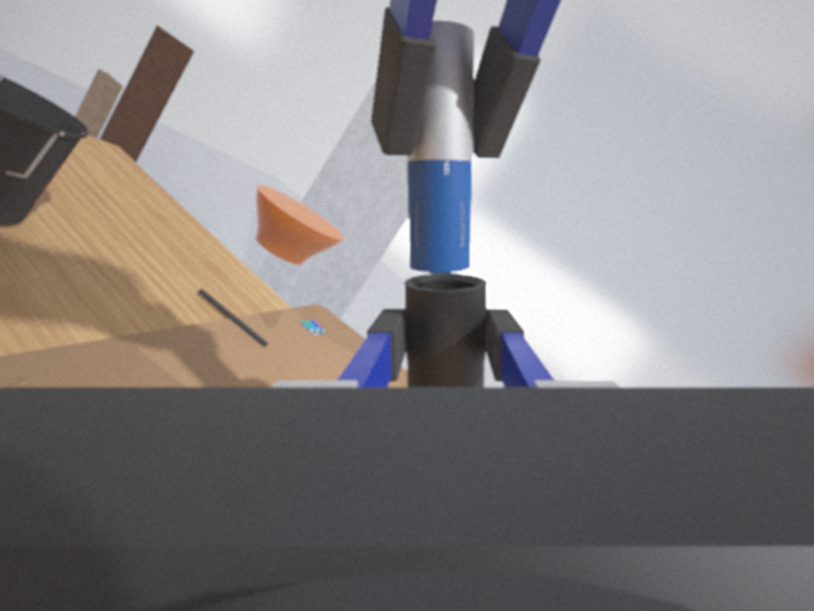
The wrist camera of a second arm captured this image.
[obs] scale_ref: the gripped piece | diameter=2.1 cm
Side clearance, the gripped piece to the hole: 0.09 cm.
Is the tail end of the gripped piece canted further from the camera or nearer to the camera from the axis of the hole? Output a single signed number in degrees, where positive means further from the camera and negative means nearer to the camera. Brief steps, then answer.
If it were straight, the gripped piece would be seen about 79° from end-on
It's seen about 79° from end-on
Its tail end leans 79 - 79 = 0°
So: 0
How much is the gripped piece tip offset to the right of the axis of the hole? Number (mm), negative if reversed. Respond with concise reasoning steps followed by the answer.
Tip at (440, 267), hole at (445, 281)
Gap along the axis ≈ 6.9 mm
Pushed straight in, it lands at (440, 287)
Its miss has a component of 5.7 px to the left
Scale that way ≈ 2.79 px/mm
Offset = 5.7 / 2.79 = 2.0 mm
So: -2.0
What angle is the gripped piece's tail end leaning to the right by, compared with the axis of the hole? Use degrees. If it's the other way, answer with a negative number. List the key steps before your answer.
Tip at (440, 267)
50 mm back along its center line: (439, 107)
If it were straight, that would be at (439, 107)
The difference has a component of 0.0 px to the left
At about 3.24 px/mm, that's 0.0 / 3.24 = 0.0 mm
Its tail end leans asin(0.0 / 50) = 0° that way
So: 0
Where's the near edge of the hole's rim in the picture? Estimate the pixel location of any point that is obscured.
(446, 288)
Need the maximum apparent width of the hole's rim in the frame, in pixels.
62
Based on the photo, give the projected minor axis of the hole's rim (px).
14
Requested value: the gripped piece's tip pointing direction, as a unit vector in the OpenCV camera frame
[0.00, 0.96, 0.28]
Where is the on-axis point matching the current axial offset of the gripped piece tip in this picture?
(445, 262)
